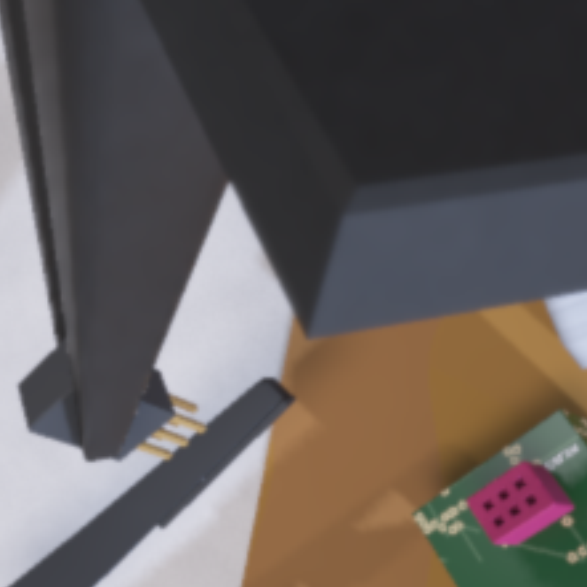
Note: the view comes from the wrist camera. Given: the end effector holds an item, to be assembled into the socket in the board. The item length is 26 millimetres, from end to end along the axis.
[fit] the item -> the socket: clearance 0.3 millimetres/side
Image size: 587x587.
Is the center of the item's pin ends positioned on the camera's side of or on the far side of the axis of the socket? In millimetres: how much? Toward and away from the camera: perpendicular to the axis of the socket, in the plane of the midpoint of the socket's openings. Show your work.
Tip at [182, 432], socket at [508, 502]
Gap along the axis ≈ 69.4 mm
Pushed straight in, it lands at [408, 470]
Its miss has a component of 103.5 px away from the camera
Scale that way ≈ 5.09 px/mm
Offset = 103.5 / 5.09 = 20.3 mm
Answer: 20.3 mm to the far side

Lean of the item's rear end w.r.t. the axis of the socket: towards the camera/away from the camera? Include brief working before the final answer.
If it were straight, the item would be seen about 41° from end-on
It's seen about 45° from end-on
Its rear end leans 45 - 41 = 4° away from the camera, so its tip points towards the camera
Answer: Away

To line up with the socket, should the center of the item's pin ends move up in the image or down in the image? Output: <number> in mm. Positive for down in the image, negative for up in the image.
3.0

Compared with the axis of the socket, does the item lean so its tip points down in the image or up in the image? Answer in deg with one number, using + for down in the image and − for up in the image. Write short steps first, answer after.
Tip at [182, 432]
20 mm back along its center line: [81, 394]
If it were straight, that would be at [83, 415]
The difference has a component of 21.2 px up in the image
At about 7.61 px/mm, that's 21.2 / 7.61 = 2.8 mm
Its rear end leans asin(2.8 / 20) = 8° that way, so its tip points down in the image
Answer: 8

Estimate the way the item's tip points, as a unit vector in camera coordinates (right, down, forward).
[0.71, 0.25, 0.65]
